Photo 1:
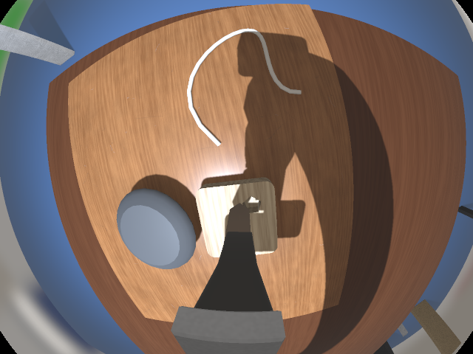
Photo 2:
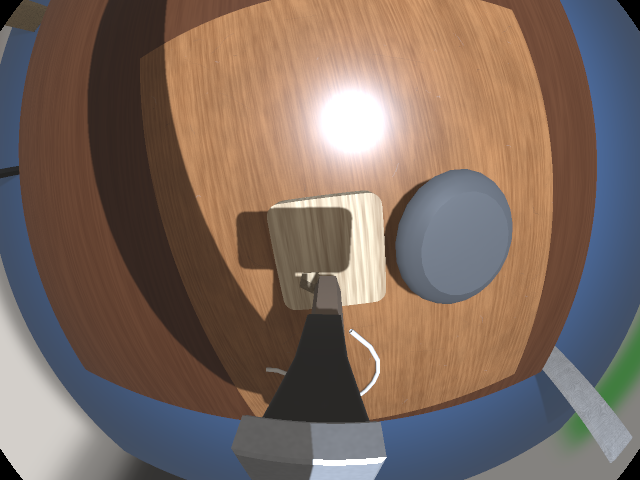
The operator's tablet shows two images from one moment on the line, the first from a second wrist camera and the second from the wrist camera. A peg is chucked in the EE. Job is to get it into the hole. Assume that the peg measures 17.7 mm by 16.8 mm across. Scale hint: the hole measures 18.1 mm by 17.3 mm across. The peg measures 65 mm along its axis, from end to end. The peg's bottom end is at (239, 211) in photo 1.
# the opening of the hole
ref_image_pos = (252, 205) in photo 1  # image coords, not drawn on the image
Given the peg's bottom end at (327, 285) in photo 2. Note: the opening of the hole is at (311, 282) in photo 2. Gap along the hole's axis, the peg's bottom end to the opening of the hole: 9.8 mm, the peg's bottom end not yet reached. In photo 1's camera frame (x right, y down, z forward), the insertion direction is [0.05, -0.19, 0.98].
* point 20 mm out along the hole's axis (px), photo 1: (252, 213)
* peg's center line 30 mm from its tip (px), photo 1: (238, 228)
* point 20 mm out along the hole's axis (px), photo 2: (309, 296)
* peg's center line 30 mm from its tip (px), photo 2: (327, 308)
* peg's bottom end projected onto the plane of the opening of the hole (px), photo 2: (327, 279)
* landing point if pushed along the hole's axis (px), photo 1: (239, 208)
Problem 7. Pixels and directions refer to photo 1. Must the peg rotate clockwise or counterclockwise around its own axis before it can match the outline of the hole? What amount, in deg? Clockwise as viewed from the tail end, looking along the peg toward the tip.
counterclockwise, 7°
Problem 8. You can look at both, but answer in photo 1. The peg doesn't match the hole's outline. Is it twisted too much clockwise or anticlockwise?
clockwise
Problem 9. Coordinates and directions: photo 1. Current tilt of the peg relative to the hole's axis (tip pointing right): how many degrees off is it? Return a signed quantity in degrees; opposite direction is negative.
0
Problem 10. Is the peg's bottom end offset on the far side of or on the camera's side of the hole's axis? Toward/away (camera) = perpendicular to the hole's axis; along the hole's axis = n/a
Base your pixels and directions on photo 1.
far side
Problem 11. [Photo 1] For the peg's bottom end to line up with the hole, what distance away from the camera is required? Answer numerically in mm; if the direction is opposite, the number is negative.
-2.5
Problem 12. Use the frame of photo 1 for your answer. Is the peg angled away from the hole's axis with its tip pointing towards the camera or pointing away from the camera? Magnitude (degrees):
towards, 3°
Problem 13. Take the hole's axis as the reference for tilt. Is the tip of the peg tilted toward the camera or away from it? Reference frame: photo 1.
toward
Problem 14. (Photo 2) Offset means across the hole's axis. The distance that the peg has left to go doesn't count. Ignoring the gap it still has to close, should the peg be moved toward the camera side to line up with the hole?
No
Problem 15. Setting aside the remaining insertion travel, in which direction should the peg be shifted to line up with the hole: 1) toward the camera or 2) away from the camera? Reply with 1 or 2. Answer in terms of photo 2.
2
